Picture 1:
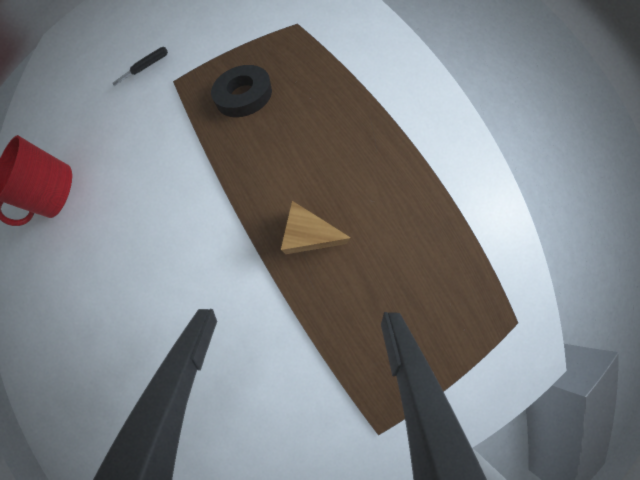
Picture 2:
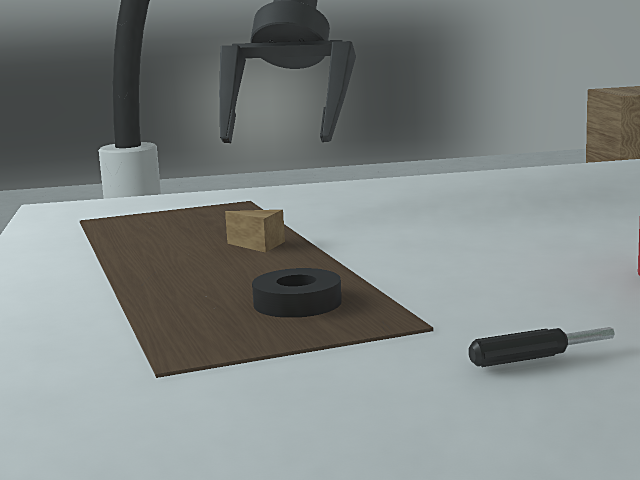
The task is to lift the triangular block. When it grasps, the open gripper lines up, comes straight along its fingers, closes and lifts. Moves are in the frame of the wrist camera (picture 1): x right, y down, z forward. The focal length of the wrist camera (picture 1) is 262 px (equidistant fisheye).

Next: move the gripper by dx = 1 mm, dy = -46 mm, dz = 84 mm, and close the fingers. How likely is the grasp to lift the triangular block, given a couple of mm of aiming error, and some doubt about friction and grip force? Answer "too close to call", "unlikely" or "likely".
likely
